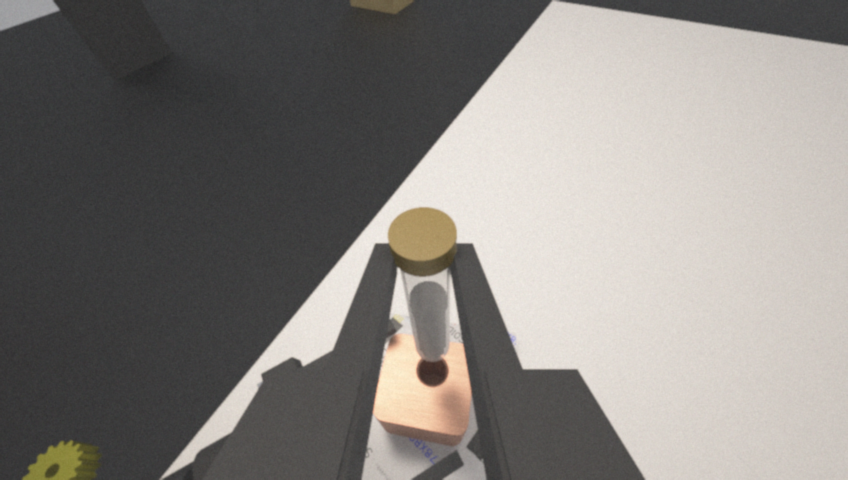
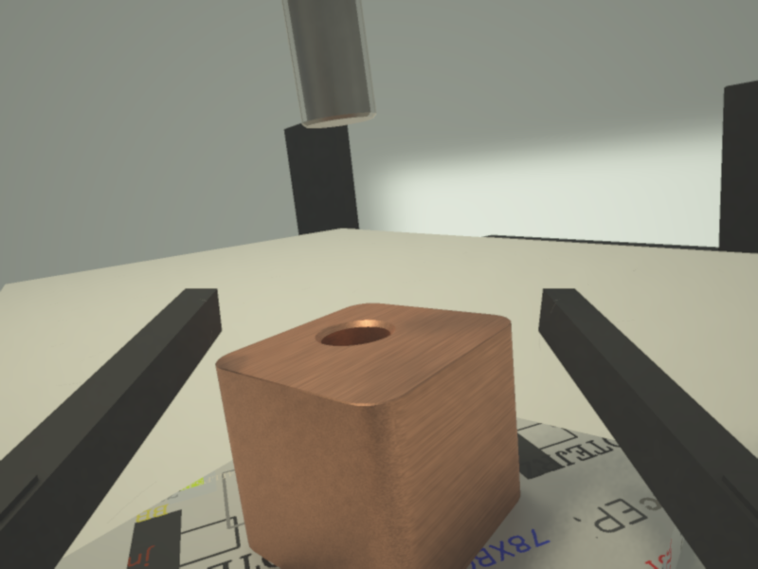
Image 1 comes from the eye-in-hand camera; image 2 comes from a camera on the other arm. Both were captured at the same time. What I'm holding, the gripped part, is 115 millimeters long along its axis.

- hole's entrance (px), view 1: [432, 370]
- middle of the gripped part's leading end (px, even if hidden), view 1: [432, 344]
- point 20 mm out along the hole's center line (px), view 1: [432, 362]
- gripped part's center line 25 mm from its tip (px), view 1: [430, 328]
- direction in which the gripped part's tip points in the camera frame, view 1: [0.05, 0.62, 0.78]
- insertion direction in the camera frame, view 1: [0.03, 0.60, 0.80]
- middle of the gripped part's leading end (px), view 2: [340, 122]
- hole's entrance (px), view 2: [355, 332]
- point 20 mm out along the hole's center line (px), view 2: [348, 272]
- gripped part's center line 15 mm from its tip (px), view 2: [331, 69]
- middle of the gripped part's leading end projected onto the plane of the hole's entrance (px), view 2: [364, 332]
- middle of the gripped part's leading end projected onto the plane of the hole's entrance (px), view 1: [432, 374]
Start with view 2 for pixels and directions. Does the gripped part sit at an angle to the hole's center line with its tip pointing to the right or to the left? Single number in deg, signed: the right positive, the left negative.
1.9
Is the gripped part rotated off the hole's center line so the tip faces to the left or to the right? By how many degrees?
1.9° right
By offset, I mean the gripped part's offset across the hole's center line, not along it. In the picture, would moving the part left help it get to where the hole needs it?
Yes
